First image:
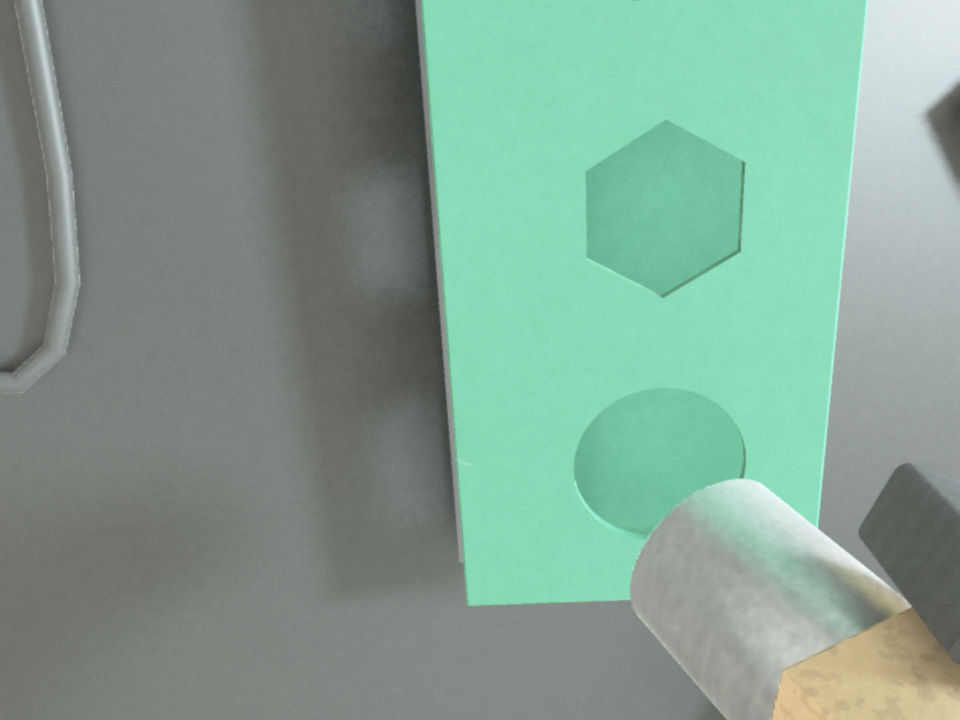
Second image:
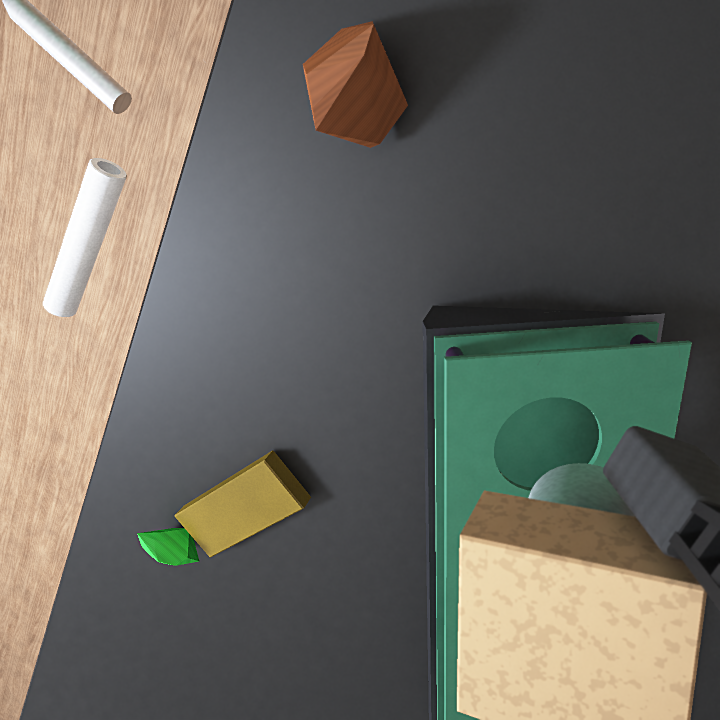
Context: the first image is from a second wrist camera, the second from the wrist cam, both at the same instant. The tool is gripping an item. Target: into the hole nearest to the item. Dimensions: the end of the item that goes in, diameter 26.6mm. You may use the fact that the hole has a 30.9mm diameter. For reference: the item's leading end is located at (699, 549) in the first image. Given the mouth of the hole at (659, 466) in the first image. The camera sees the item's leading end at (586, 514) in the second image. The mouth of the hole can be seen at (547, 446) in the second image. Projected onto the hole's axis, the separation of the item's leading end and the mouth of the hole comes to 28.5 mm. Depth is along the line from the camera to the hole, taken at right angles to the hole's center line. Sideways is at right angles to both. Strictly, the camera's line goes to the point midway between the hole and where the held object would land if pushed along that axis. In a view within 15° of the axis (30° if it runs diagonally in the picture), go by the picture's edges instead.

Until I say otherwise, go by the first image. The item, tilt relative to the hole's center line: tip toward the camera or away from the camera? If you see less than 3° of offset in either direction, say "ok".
toward
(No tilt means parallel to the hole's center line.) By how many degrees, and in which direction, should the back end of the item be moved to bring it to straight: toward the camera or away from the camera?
19°, toward the camera
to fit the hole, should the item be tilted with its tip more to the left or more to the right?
right
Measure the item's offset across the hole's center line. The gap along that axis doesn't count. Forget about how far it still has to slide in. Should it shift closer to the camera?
No
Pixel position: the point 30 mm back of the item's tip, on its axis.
(858, 703)
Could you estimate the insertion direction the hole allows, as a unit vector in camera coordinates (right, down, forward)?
[0.02, -0.36, 0.93]
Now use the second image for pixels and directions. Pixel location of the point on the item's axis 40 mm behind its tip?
(571, 619)
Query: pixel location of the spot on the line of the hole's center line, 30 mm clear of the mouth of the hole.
(592, 513)
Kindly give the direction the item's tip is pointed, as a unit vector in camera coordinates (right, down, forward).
[0.43, -0.21, 0.88]
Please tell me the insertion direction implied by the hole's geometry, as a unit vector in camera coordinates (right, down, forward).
[-0.03, -0.37, 0.93]
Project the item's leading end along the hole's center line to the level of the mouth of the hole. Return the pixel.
(544, 450)
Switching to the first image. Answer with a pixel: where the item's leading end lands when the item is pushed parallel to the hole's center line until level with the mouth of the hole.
(664, 459)
